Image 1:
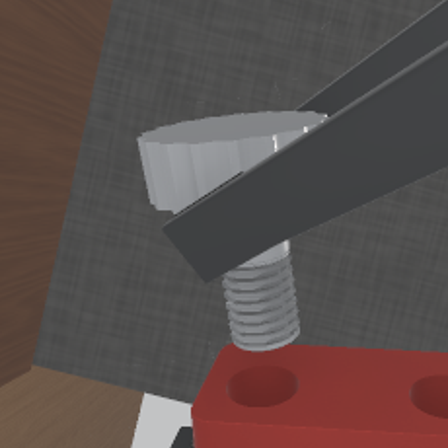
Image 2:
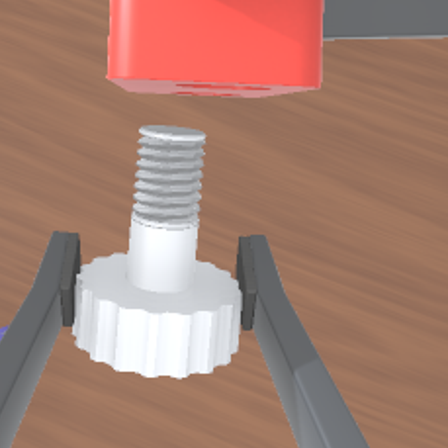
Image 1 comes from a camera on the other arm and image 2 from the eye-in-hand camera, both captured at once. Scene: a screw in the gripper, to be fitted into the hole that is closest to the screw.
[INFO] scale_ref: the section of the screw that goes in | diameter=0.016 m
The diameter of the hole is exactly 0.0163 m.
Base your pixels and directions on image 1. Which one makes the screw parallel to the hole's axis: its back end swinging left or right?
Right
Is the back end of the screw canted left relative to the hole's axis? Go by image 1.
Yes
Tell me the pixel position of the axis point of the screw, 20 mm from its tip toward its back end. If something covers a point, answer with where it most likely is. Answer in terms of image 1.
(254,254)
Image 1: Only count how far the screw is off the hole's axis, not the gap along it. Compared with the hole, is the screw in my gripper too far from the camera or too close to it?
It's too far from the camera.
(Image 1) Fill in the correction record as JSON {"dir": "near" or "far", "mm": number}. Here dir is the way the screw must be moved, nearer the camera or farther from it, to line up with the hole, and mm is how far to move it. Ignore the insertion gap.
{"dir": "near", "mm": 7}
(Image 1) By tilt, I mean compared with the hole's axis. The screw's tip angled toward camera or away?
toward
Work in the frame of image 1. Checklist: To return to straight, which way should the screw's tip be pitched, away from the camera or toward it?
The tip should be pitched 4° away from the camera.
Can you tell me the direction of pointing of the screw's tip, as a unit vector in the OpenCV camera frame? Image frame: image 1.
[0.08, 0.93, 0.35]
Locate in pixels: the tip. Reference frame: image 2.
(172,130)
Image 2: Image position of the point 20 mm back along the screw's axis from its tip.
(165,216)
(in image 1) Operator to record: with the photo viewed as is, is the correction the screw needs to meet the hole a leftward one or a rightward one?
Leftward
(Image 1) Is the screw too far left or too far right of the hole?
right
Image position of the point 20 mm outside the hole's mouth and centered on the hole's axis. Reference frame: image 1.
(258,306)
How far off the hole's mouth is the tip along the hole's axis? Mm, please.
9 mm
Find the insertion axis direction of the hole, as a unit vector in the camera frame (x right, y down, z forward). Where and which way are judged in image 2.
[0.04, -1.00, 0.07]
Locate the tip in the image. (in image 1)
(266,335)
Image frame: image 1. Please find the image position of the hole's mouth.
(262,385)
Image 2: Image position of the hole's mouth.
(205,94)
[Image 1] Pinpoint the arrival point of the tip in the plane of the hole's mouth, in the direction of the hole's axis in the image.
(268,367)
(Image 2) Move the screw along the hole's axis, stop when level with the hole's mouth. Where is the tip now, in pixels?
(174,92)
